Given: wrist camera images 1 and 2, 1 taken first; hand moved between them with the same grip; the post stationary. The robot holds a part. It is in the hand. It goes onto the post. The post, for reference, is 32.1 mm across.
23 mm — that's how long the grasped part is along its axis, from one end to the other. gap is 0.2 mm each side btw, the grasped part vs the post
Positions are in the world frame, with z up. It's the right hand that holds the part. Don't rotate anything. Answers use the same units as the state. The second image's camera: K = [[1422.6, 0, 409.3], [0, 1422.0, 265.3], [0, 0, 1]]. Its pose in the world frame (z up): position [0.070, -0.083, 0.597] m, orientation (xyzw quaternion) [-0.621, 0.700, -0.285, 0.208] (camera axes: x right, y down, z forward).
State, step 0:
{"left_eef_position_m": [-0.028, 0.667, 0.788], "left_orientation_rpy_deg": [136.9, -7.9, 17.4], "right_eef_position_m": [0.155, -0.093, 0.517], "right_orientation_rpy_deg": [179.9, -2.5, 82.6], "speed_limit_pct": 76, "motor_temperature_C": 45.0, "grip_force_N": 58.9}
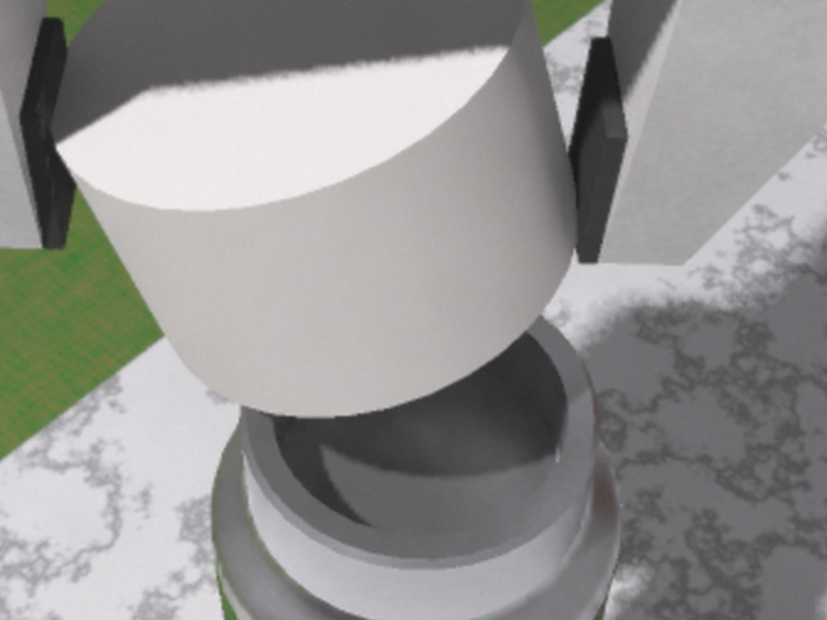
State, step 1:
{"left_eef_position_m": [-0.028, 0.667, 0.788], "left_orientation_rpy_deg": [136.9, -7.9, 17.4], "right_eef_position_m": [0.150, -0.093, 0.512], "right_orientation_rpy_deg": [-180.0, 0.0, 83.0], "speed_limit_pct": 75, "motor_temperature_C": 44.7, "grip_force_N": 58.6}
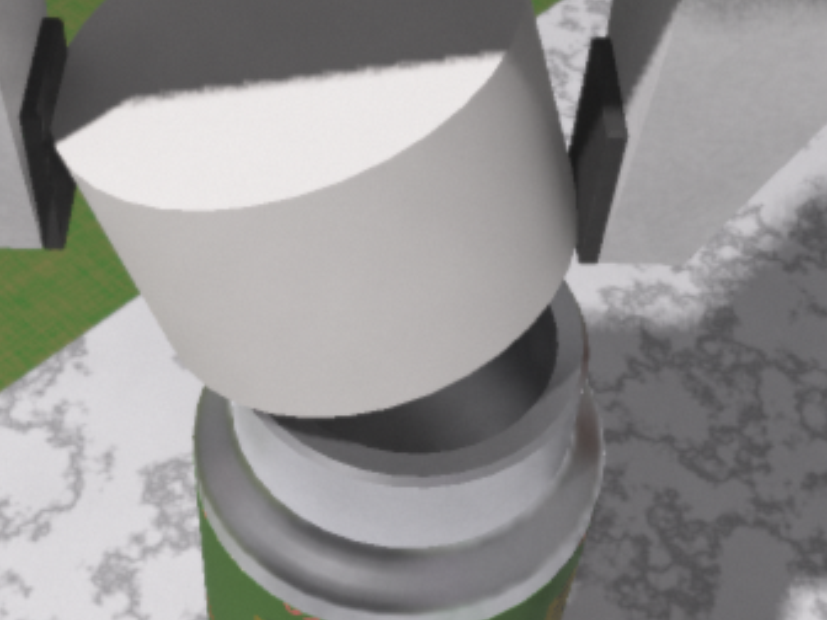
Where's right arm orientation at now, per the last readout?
[-180.0, 0.0, 83.0]
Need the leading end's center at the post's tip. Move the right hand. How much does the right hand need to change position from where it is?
[-0.003, -0.004, -0.008]
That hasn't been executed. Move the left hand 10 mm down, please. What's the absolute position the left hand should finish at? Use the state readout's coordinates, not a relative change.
[-0.028, 0.667, 0.778]
